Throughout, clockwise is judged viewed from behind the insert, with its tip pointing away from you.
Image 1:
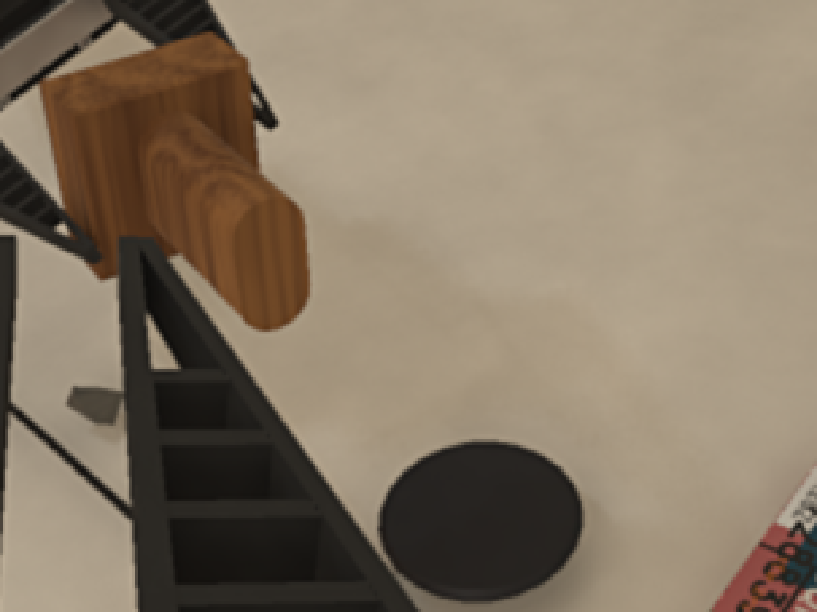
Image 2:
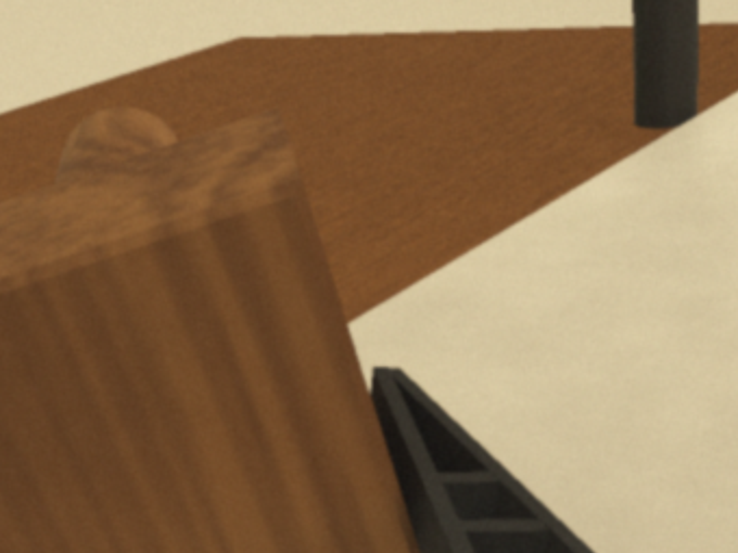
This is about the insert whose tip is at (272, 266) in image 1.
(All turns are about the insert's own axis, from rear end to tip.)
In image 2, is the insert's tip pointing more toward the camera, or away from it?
Away

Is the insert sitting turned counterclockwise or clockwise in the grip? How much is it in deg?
Counterclockwise, 21.0°
